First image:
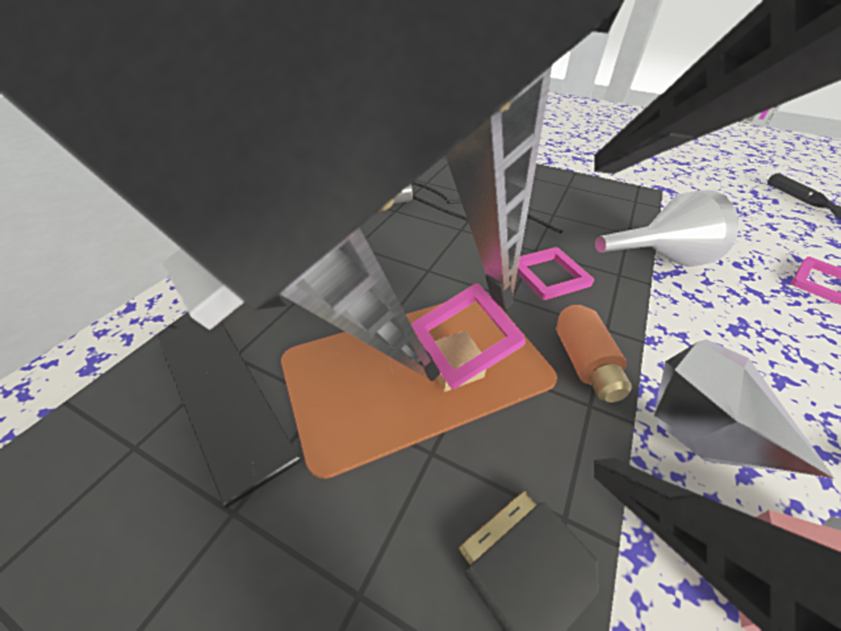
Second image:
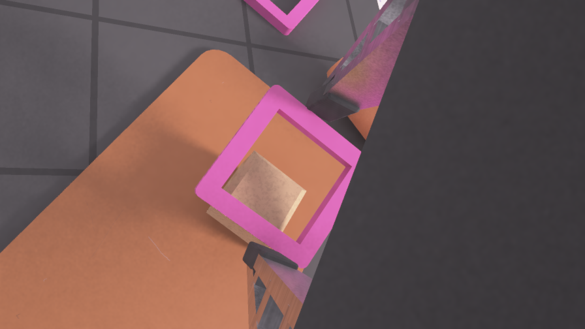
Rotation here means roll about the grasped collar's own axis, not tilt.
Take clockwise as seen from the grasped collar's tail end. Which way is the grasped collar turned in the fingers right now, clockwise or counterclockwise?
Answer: Clockwise
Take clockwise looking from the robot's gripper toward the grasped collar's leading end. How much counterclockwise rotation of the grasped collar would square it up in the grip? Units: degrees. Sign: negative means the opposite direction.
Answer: +13
